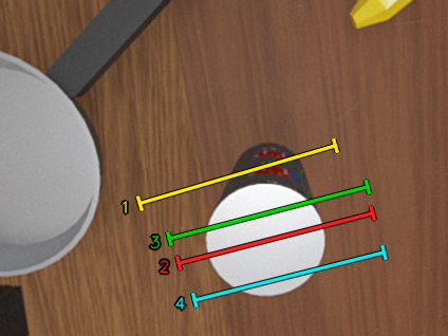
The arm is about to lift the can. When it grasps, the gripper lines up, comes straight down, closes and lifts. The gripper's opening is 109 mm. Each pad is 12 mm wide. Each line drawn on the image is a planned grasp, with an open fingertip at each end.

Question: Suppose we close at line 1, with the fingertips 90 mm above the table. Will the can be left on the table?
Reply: Yes.
